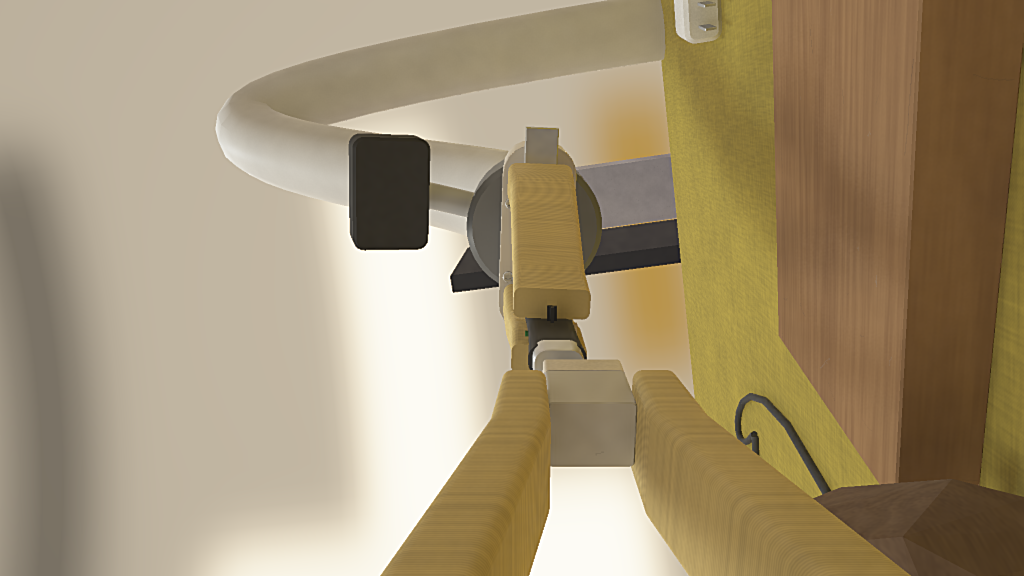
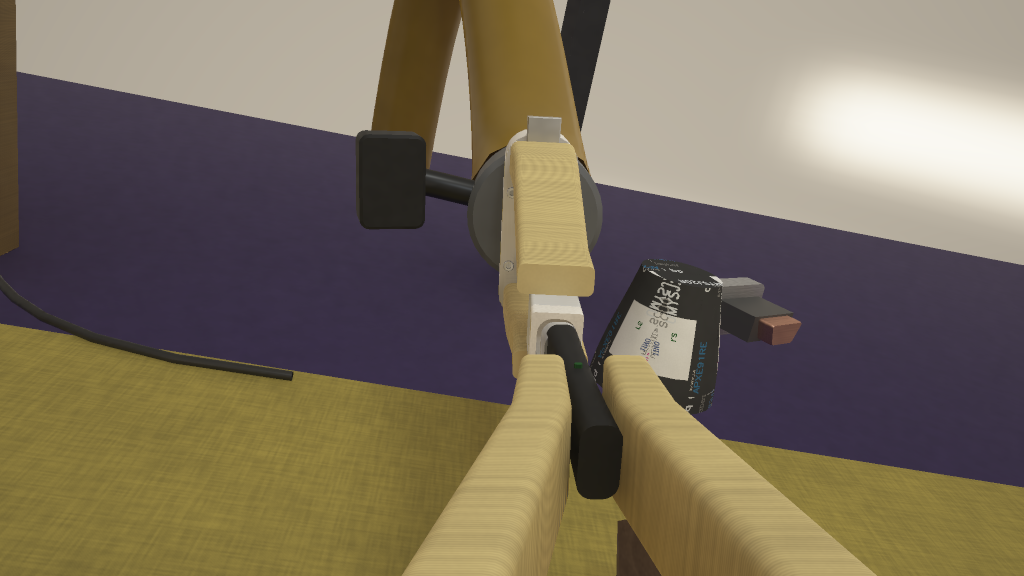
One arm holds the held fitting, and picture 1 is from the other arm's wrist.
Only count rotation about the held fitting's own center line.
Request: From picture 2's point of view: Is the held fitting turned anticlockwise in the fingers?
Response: no
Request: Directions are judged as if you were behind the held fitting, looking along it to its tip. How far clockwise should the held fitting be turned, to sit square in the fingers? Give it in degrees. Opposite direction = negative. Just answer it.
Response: -2
